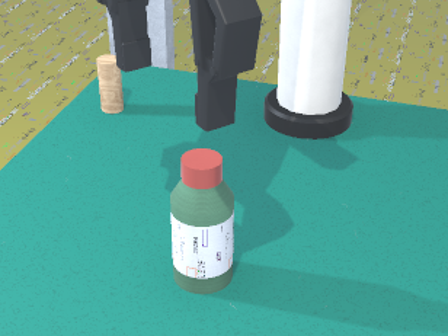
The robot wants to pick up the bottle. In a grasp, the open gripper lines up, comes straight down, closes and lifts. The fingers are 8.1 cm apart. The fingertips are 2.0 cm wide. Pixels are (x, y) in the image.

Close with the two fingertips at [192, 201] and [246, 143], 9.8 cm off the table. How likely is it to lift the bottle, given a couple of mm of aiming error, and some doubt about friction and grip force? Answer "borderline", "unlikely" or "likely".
borderline
